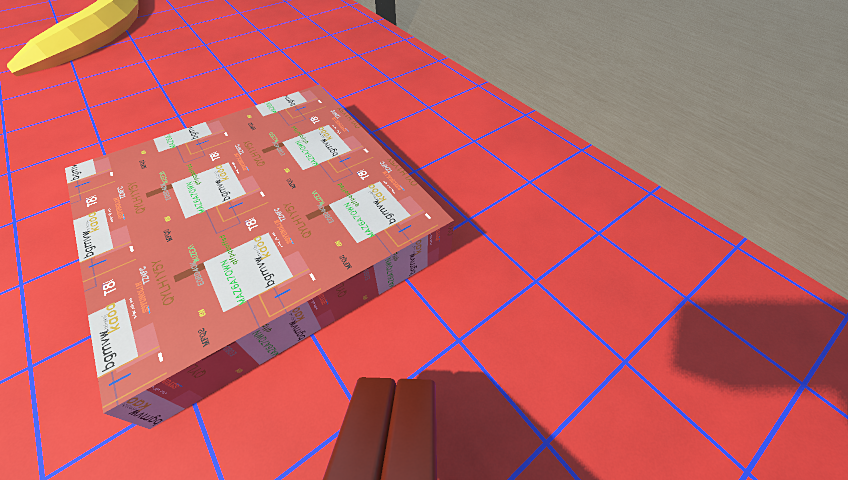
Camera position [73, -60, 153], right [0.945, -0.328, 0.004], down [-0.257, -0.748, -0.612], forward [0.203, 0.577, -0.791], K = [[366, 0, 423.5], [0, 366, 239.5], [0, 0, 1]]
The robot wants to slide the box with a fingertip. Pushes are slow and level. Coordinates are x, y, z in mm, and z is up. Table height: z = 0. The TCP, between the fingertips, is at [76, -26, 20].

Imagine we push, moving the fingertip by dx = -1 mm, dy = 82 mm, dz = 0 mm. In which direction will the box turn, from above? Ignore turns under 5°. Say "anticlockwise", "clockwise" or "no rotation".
anticlockwise

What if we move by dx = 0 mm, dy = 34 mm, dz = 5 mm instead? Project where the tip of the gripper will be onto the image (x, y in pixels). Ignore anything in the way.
[370, 311]

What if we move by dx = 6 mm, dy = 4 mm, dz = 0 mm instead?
[410, 384]

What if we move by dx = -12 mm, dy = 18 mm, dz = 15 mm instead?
[344, 347]

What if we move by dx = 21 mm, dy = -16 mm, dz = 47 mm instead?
[495, 386]
